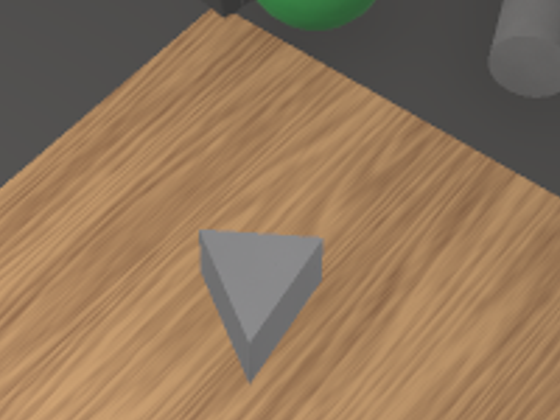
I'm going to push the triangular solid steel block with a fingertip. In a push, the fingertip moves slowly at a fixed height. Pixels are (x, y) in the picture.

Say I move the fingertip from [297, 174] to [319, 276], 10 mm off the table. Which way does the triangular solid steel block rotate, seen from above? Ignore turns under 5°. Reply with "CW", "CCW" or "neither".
CW
